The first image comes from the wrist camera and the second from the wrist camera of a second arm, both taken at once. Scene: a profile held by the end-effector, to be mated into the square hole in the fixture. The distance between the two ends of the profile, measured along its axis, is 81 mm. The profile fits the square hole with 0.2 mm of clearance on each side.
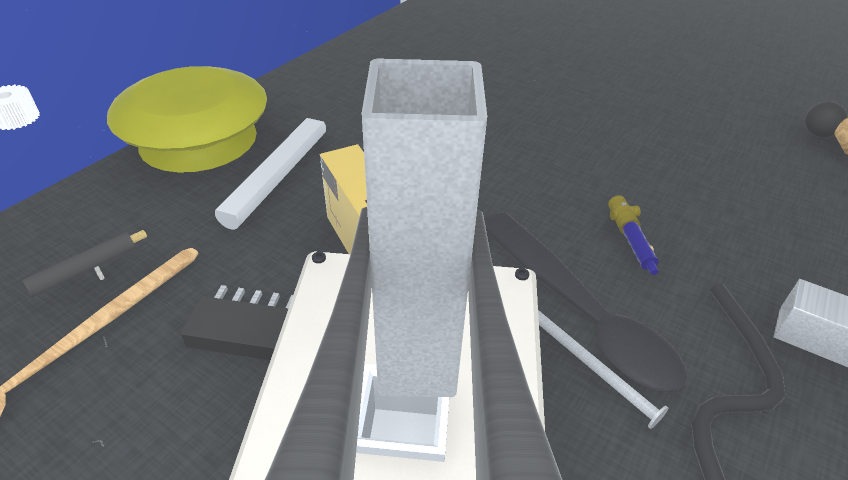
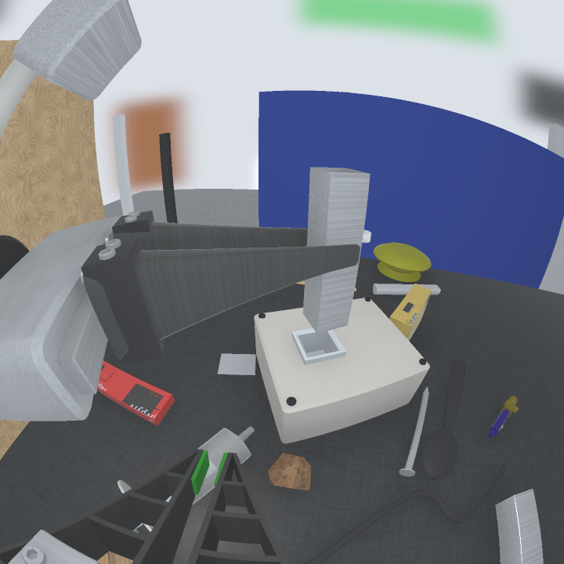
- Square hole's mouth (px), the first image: [401, 406]
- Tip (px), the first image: [418, 363]
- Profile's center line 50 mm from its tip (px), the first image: [421, 222]
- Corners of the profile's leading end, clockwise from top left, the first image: [382, 331], [455, 333], [456, 397], [377, 395]
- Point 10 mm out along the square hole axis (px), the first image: [401, 386]
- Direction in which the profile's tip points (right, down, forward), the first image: [-0.02, 0.72, 0.69]
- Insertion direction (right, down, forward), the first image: [-0.02, 0.73, 0.68]
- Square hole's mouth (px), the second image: [318, 341]
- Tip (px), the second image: [325, 318]
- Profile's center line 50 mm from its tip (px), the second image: [334, 234]
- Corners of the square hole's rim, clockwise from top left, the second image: [298, 333], [326, 328], [339, 349], [308, 355]
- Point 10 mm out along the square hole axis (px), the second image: [320, 329]
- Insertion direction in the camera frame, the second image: [-0.02, 0.86, 0.50]
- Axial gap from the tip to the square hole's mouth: 22.1 mm
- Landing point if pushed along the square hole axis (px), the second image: [320, 346]
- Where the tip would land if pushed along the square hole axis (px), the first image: [417, 408]
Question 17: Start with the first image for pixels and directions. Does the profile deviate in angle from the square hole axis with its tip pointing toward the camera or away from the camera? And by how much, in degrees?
Away, 1 deg
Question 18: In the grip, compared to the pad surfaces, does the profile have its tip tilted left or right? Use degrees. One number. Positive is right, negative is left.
0
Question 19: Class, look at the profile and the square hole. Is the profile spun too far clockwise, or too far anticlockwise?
anticlockwise
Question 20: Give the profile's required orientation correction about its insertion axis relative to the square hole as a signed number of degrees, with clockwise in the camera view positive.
5°
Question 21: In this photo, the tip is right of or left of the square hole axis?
Right
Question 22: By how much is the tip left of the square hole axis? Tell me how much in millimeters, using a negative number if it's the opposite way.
-4.4
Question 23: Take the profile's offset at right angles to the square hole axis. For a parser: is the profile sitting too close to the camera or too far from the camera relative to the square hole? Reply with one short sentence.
It is too close to the camera.
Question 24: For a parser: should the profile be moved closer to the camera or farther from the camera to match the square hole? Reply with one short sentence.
It should be moved farther from the camera.
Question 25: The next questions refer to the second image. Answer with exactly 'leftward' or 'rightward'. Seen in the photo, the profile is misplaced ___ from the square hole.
rightward
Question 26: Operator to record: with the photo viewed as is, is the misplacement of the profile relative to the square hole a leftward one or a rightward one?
Rightward
